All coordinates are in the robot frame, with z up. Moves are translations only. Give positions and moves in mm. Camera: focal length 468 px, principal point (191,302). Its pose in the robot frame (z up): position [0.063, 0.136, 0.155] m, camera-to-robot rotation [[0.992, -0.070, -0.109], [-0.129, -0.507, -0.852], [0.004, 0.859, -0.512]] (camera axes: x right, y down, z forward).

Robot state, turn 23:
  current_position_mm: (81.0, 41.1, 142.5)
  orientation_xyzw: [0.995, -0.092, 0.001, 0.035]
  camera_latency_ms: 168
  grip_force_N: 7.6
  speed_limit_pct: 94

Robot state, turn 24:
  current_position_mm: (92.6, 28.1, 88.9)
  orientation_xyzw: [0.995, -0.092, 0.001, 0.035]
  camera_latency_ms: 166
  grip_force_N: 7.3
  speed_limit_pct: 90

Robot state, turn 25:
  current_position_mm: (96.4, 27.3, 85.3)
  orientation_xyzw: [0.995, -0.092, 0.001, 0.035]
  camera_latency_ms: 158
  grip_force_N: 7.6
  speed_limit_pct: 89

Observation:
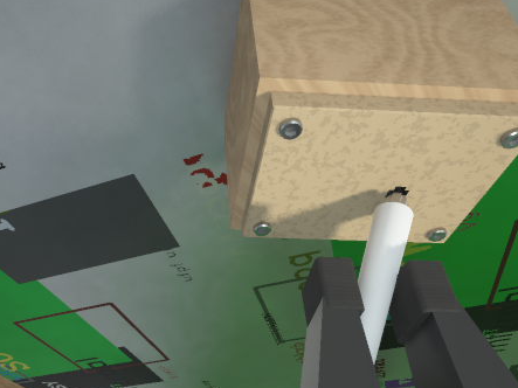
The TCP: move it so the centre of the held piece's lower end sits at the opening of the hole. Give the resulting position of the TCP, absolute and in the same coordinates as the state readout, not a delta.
(96.4, 27.3, 84.2)

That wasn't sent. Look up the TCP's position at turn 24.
(92.6, 28.1, 88.9)

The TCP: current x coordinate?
96.4
